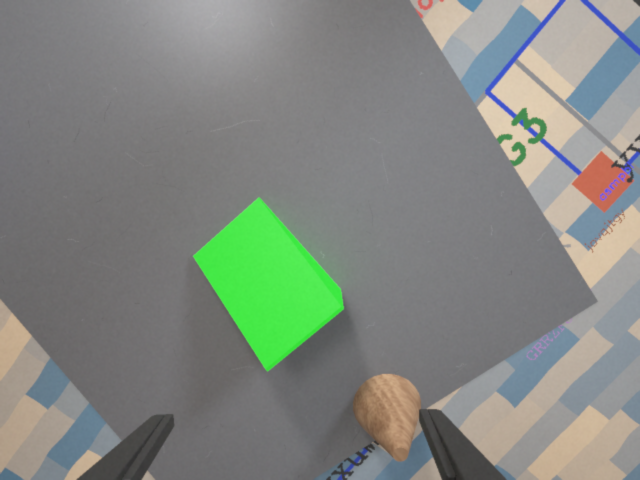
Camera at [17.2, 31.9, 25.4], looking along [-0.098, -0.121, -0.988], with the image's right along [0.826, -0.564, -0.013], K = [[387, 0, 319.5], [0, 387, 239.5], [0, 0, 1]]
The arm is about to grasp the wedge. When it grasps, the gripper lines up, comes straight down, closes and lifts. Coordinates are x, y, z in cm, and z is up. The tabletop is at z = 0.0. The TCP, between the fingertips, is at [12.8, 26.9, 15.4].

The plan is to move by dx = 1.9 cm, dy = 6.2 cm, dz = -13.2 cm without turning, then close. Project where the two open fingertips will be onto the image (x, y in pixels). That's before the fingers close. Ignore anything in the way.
[221, 188] and [337, 184]

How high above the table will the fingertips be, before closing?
2.2 cm

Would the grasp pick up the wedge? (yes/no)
no

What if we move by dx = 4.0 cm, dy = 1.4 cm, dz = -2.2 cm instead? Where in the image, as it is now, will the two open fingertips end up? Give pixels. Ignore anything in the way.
[271, 281] and [485, 276]

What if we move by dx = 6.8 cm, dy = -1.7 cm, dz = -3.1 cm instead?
[390, 303] and [589, 298]

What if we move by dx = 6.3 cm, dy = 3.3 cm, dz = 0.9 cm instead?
[284, 199] and [582, 191]

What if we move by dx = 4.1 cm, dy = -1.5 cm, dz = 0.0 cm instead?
[324, 383] and [575, 378]

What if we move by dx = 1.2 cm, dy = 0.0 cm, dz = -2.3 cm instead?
[229, 359] and [433, 354]

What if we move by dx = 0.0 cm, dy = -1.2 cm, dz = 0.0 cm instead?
[200, 452] and [442, 448]

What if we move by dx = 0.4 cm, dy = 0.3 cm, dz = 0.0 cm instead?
[180, 402] and [426, 397]
